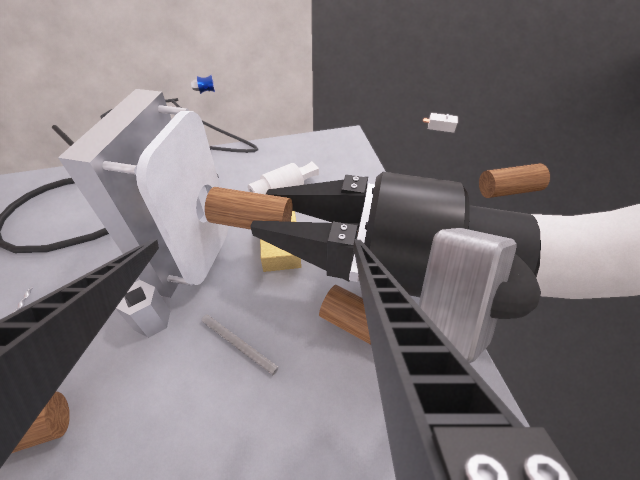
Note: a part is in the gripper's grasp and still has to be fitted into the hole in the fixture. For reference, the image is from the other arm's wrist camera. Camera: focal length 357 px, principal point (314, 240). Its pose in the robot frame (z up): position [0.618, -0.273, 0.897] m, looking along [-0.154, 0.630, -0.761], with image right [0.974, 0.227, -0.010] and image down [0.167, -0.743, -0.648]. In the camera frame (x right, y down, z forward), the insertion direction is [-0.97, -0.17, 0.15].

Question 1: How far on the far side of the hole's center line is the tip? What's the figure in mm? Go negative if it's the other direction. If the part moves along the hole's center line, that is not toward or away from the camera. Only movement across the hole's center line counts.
0.0
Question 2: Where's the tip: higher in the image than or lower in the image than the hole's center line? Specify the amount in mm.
0.0 mm
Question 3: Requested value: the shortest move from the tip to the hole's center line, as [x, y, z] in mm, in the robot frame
[0.0, 0.0, 0.0]
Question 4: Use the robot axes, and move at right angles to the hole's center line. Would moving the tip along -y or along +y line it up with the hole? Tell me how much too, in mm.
0.0 mm
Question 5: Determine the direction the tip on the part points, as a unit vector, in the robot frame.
[-1.00, 0.00, 0.00]
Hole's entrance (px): (205, 203)
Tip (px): (213, 204)
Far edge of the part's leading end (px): (220, 206)
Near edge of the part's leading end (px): (204, 203)
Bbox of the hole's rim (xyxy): [196, 184, 214, 222]
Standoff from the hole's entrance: 6.2 mm
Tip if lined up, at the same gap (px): (213, 204)
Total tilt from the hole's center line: 0.0°
